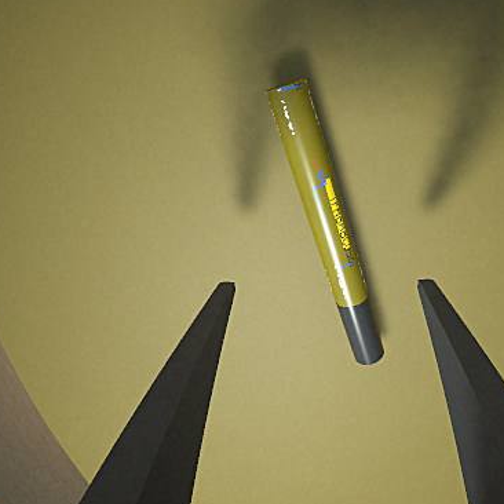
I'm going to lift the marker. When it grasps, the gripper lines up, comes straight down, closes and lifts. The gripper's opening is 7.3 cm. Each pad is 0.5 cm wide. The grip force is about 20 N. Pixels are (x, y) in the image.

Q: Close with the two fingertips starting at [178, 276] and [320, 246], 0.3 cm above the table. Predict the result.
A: A finger hits the marker on the way in.
